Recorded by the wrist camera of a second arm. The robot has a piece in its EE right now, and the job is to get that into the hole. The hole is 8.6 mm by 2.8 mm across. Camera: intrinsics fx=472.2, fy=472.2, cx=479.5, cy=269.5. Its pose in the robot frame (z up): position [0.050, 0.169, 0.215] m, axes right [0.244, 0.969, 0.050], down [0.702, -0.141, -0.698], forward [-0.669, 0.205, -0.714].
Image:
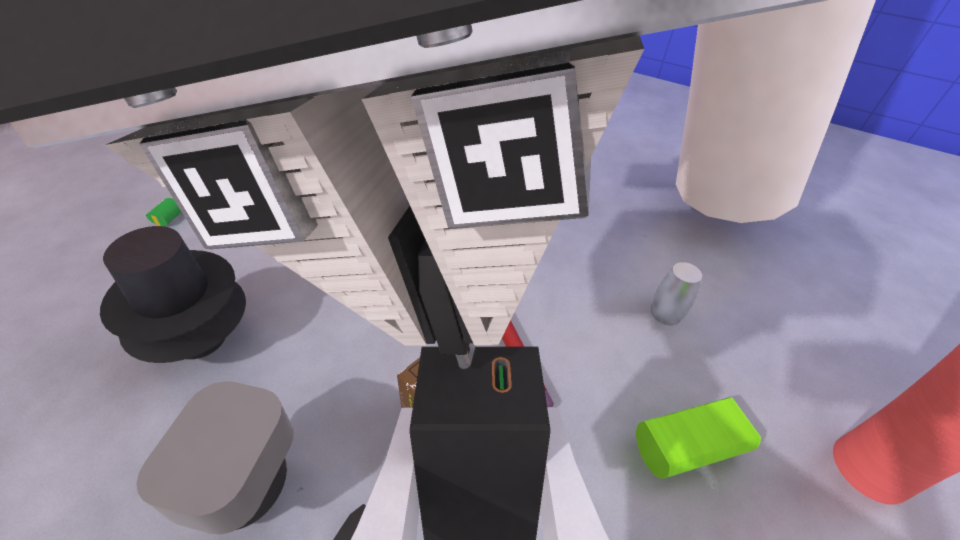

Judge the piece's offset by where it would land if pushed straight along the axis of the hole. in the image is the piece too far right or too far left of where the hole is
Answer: too far left
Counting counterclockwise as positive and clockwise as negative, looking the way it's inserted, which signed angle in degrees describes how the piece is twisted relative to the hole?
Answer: -11°
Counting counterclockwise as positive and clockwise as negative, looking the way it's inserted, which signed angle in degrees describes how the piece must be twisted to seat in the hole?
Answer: 11°
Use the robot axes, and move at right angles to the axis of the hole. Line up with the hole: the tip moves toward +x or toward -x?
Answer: +x
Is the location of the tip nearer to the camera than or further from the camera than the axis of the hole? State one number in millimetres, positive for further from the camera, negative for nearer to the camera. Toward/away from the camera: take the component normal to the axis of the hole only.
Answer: 3.0
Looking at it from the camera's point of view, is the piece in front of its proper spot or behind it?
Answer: behind
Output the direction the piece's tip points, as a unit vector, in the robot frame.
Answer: [0.17, 0.19, -0.97]
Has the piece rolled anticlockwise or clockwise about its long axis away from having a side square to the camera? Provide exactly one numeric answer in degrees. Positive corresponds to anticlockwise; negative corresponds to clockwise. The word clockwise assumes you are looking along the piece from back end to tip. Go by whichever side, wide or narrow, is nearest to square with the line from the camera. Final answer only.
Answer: -24
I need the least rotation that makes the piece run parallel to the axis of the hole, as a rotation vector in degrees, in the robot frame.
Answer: [-11, -2, -2]
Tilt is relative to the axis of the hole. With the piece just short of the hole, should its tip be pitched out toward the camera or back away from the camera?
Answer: Out toward the camera
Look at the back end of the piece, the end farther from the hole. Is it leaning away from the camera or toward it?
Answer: Toward it
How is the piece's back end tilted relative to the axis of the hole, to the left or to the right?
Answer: Left
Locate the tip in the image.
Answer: (468, 353)
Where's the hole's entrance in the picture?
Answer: (501, 374)
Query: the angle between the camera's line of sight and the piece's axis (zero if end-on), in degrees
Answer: 42 degrees
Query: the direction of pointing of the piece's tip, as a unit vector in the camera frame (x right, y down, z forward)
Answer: [0.18, 0.77, 0.62]
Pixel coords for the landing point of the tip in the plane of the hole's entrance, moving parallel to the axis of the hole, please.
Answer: (468, 363)
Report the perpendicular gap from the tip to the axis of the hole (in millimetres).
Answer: 7.6 mm
